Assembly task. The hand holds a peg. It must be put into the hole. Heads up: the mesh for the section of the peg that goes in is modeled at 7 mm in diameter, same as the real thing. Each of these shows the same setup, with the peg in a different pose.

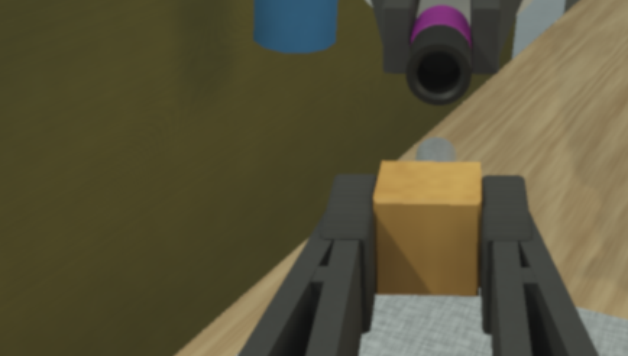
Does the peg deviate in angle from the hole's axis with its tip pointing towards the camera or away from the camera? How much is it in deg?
Away, 2.8°
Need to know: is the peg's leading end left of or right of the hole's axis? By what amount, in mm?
Right, 1 mm
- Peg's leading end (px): (436,155)
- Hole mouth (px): (438,75)

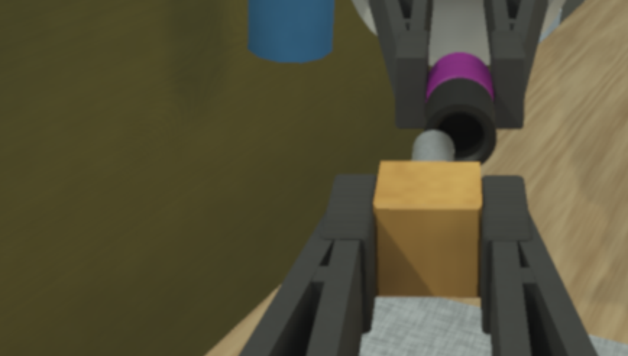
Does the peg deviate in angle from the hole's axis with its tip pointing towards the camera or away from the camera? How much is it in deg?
0.0°
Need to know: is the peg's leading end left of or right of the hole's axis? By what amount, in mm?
Left, 5 mm
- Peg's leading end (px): (433,148)
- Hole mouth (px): (460,138)

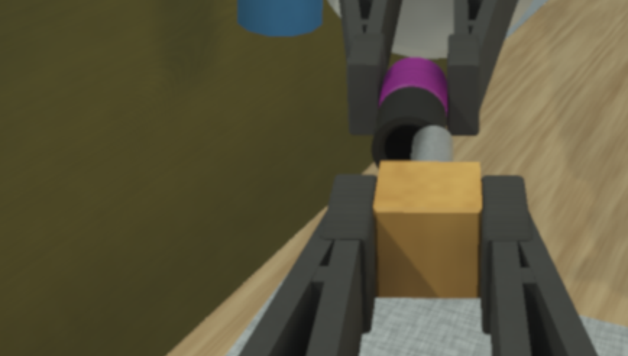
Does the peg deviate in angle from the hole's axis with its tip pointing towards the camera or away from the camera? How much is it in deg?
0.0°
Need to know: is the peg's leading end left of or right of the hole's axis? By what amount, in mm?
Right, 4 mm
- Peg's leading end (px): (433,143)
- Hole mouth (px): (408,150)

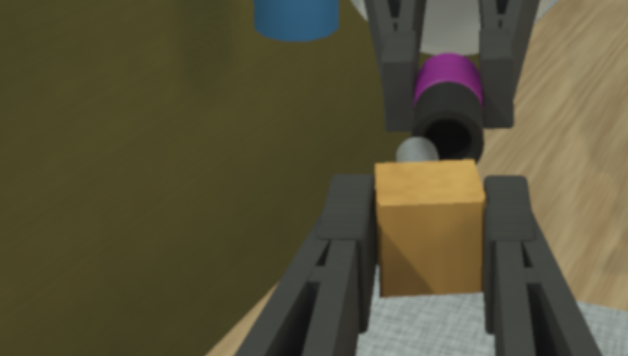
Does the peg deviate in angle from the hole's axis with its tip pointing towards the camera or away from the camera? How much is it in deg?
Away, 5.6°
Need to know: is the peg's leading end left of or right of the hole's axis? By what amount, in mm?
Left, 5 mm
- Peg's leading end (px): (416,155)
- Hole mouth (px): (447,144)

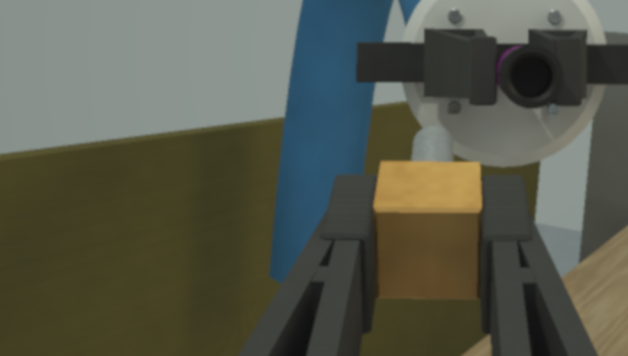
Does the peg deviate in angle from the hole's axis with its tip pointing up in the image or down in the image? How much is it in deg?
Up, 20.7°
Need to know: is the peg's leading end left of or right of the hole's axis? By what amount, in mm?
Left, 19 mm
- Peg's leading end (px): (433,143)
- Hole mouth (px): (532,77)

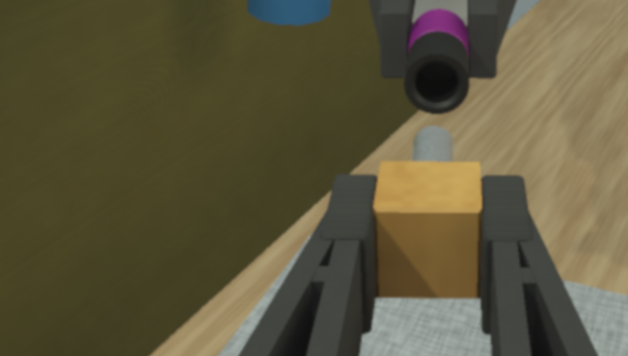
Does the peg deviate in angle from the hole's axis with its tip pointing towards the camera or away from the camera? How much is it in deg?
0.0°
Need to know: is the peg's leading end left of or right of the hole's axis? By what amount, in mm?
0 mm
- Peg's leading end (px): (433,143)
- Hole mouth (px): (436,84)

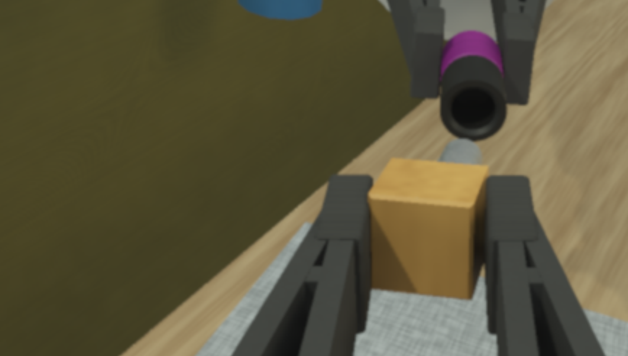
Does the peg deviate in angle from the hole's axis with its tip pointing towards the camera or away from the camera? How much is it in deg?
Away, 6.0°
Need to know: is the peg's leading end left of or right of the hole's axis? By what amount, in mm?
Left, 2 mm
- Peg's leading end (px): (462,157)
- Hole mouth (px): (473,111)

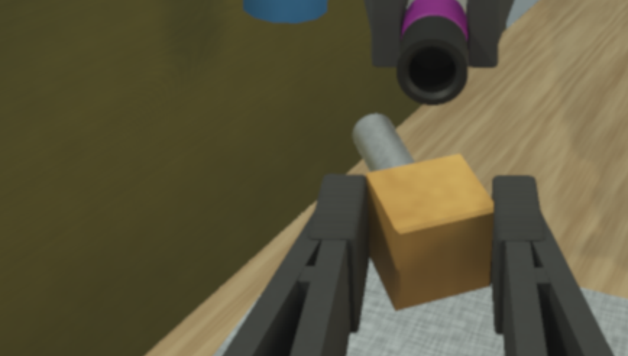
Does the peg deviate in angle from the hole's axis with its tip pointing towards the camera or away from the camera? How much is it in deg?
Towards, 5.5°
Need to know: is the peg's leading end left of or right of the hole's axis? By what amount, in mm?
Left, 9 mm
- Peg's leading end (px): (371,130)
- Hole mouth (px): (432,72)
